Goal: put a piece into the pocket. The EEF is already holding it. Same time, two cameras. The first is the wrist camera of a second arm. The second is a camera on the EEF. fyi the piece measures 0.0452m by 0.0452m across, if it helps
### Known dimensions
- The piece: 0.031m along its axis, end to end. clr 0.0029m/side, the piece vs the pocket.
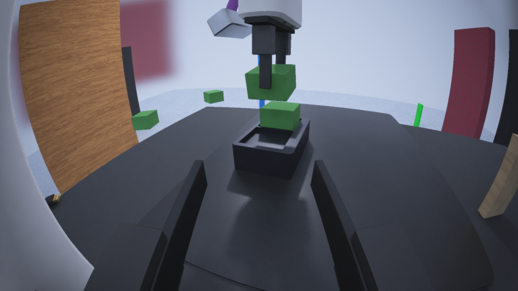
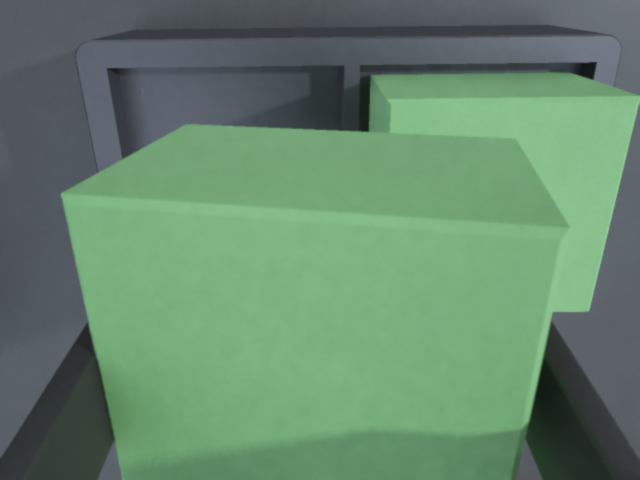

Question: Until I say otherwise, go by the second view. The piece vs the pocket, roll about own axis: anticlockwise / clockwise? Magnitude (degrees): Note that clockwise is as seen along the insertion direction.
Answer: 1° clockwise

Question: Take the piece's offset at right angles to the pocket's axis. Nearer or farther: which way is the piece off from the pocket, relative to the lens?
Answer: Nearer

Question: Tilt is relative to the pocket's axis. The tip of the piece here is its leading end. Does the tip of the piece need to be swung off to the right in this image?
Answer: No.

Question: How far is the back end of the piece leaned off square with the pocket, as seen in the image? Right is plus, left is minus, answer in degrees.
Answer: -11°
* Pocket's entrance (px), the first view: (267, 136)
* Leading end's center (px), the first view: (273, 93)
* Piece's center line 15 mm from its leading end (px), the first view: (272, 81)
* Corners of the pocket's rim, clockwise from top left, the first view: (238, 142), (256, 126), (293, 131), (282, 149)
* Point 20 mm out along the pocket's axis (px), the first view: (267, 120)
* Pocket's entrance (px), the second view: (234, 179)
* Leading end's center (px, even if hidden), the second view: (340, 274)
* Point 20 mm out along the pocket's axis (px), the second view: (221, 212)
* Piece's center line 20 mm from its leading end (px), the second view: (317, 351)
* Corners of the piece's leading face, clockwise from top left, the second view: (194, 128), (507, 142), (468, 401), (218, 370)
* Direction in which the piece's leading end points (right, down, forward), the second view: [0.18, -0.41, 0.89]
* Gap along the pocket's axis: 46.9 mm
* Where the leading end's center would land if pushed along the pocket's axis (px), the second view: (331, 177)
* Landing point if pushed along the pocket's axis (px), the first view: (273, 129)

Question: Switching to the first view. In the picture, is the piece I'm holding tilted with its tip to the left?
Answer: No

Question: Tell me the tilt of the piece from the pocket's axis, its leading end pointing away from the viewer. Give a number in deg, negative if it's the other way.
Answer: +10

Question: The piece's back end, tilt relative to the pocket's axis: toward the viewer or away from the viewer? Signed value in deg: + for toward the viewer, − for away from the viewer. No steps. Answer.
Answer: +10
